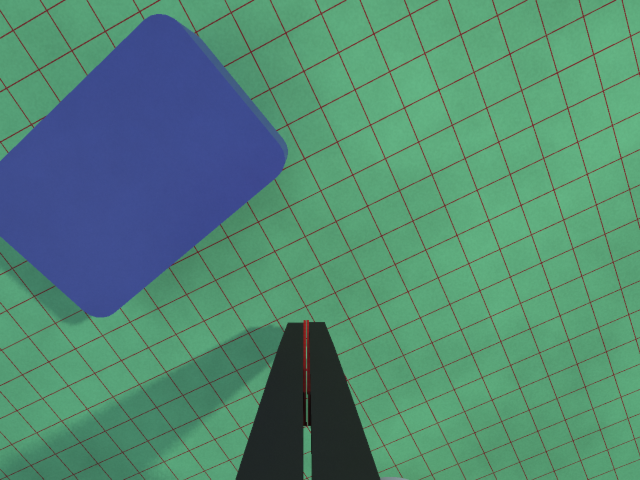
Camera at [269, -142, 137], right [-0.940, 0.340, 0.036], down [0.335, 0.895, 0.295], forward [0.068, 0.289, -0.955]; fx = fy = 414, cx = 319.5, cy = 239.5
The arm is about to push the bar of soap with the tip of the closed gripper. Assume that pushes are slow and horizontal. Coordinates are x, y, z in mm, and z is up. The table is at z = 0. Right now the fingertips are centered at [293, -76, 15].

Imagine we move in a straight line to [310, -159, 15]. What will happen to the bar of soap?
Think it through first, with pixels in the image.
The push goes from [306, 333] to [144, 105].
In the image, it goes mostly up.
The center of mass is at [142, 175]. Projected to the push's height, it's at [138, 177].
The push's line passes right of the center of mass.
Pushing up, right of the center of mass, turns it counterclockwise.
Answer: It slides, and turns counterclockwise by about 45° (seen from above).
